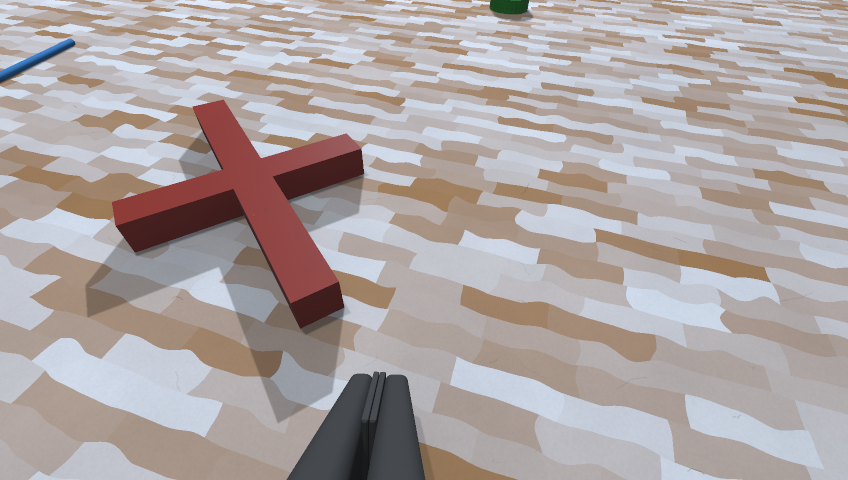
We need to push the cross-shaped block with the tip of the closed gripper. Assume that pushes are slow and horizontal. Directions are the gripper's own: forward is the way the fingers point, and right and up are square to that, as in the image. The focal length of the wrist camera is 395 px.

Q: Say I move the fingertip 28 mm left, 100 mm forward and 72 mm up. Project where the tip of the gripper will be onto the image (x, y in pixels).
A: [344, 142]

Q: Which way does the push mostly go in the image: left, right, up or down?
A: up

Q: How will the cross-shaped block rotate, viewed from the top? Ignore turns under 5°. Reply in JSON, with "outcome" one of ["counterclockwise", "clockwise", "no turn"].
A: {"outcome": "counterclockwise"}

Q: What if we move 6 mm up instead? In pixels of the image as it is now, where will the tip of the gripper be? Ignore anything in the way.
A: [379, 384]

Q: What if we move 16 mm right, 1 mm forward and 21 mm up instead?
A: [446, 325]

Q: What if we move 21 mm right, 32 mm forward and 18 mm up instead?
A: [455, 297]
